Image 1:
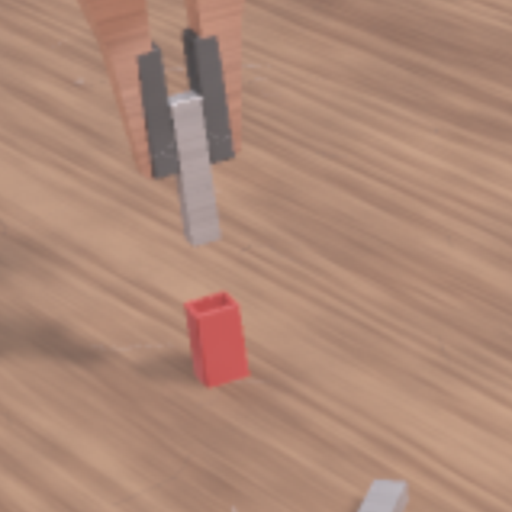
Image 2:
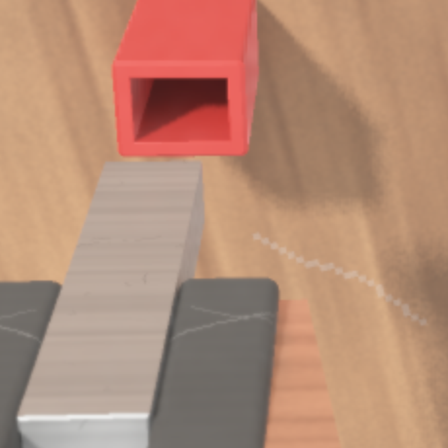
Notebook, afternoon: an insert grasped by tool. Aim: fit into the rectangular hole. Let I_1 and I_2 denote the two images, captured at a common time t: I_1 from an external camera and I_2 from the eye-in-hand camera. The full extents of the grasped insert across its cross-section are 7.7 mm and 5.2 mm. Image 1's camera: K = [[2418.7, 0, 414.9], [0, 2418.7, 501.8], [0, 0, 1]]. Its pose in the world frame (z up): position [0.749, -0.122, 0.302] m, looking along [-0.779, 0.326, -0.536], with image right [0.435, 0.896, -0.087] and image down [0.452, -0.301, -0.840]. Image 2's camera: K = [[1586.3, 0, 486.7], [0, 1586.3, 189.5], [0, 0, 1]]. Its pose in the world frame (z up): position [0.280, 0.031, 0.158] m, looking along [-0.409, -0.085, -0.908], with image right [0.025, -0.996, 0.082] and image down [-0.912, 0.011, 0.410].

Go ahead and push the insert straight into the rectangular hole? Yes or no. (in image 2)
Yes. It's lined up and straight, so push it straight in.
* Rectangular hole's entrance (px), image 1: [211, 302]
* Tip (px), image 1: [203, 239]
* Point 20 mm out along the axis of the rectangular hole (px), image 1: [200, 231]
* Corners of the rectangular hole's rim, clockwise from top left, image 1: [190, 302], [222, 293], [231, 303], [199, 312]
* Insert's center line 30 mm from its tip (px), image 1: [186, 128]
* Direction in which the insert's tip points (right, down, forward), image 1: [0.09, 0.84, 0.54]
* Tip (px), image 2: [155, 189]
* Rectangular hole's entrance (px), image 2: [180, 110]
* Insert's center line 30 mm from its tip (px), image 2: [105, 382]
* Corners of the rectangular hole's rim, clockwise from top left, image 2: [129, 78], [227, 78], [230, 141], [134, 142]
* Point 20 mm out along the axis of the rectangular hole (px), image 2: [157, 201]
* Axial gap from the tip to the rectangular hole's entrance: 17.7 mm
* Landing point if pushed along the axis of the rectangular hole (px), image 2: [176, 110]
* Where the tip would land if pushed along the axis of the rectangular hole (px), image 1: [212, 302]
